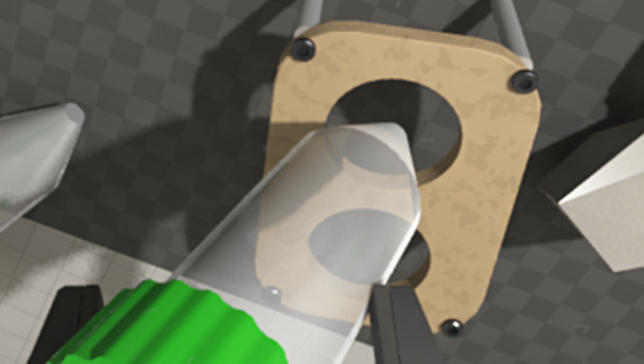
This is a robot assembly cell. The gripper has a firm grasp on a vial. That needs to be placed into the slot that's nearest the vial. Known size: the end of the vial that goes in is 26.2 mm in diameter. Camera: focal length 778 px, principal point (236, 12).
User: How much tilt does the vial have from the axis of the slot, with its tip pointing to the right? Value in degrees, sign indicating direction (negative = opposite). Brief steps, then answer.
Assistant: Tip at (391, 136)
50 mm back along its center line: (289, 273)
If it were straight, that would be at (394, 331)
The difference has a component of 104.1 px to the left
At about 6.51 px/mm, that's 104.1 / 6.51 = 16.0 mm
Its back end leans asin(16.0 / 50) = 19° that way, so its tip points to the right
=> 19
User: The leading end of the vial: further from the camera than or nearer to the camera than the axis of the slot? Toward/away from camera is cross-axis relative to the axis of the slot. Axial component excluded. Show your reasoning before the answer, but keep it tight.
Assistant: Tip at (391, 136), slot at (392, 136)
Gap along the axis ≈ 7.9 mm
Pushed straight in, it lands at (391, 115)
Its miss has a component of 21.0 px nearer to the camera
Scale that way ≈ 3.75 px/mm
Offset = 21.0 / 3.75 = 5.6 mm
=> Nearer
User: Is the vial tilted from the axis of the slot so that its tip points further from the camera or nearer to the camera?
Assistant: Further
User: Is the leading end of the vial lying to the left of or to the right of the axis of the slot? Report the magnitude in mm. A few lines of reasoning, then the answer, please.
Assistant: Tip at (391, 136), slot at (392, 136)
Gap along the axis ≈ 7.9 mm
Pushed straight in, it lands at (391, 115)
Its miss has a component of 0.8 px to the left
Scale that way ≈ 4.63 px/mm
Offset = 0.8 / 4.63 = 0.2 mm
=> 0.2 mm left
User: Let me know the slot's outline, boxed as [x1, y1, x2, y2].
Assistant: [324, 78, 462, 189]
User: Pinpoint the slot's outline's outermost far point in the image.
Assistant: (393, 189)
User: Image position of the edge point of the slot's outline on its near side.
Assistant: (391, 78)
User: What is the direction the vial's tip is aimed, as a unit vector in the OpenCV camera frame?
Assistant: [0.48, -0.30, 0.82]
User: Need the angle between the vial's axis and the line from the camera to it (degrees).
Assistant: 32
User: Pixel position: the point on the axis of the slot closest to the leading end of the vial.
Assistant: (392, 158)
